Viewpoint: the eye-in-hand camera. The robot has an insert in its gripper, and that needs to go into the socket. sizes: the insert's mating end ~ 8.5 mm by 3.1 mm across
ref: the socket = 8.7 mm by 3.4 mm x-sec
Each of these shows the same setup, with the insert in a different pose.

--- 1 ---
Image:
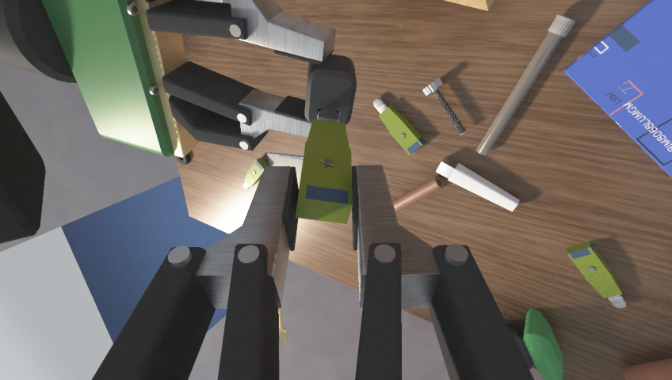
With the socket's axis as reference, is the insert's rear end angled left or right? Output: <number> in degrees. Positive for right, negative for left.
-1.6

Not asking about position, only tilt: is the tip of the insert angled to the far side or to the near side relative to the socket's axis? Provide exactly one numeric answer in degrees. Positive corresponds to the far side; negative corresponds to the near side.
+0.1
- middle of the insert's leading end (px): (328, 111)

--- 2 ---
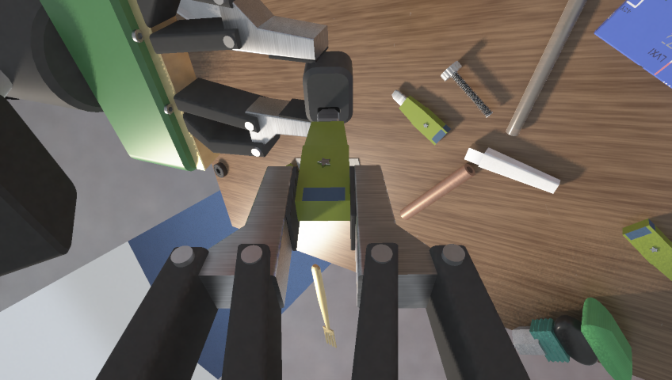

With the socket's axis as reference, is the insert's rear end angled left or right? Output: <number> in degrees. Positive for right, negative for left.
0.0

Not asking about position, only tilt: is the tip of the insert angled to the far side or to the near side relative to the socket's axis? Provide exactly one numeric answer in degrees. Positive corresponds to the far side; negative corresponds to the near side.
0.0
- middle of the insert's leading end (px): (328, 111)

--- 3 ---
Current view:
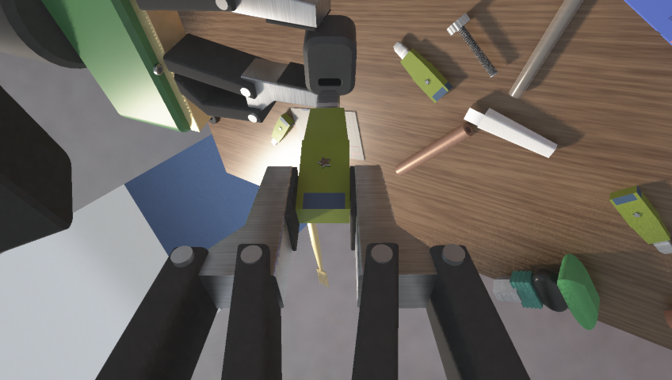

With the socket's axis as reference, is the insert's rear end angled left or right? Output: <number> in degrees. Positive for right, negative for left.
0.0

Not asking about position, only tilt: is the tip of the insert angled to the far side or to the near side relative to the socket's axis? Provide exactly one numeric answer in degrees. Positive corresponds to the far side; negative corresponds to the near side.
-2.0
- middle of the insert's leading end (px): (328, 91)

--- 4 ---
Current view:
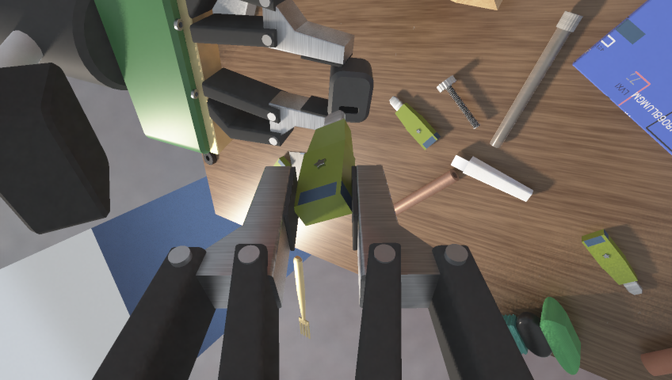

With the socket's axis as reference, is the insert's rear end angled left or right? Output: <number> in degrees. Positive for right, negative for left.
-3.2

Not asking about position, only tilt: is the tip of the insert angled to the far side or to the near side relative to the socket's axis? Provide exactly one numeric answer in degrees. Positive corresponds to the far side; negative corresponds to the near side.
+1.6
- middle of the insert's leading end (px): (335, 114)

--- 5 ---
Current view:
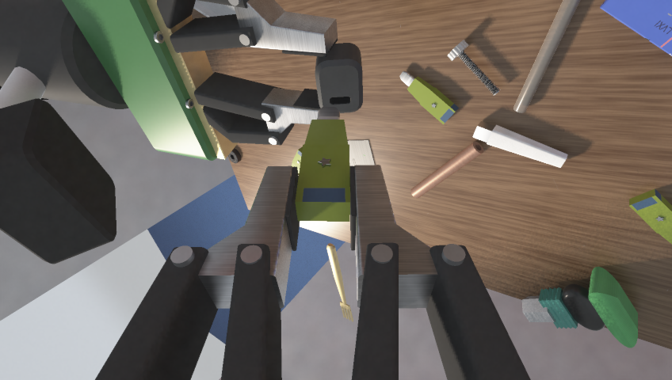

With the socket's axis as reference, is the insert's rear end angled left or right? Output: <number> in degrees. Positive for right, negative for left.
-0.5

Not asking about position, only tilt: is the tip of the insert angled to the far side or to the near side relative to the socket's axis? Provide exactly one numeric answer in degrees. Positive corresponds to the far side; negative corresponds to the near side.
+2.1
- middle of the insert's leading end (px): (329, 109)

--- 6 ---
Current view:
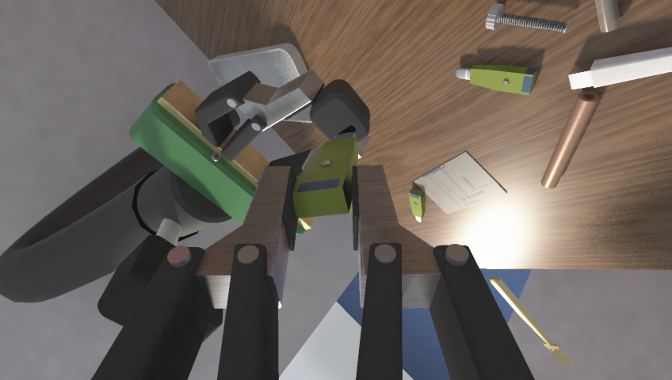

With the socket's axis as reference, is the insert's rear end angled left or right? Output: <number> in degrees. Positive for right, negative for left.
-5.6

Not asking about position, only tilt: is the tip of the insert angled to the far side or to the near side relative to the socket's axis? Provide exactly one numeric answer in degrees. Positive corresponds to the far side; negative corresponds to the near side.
+8.8
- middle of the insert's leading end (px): (346, 135)
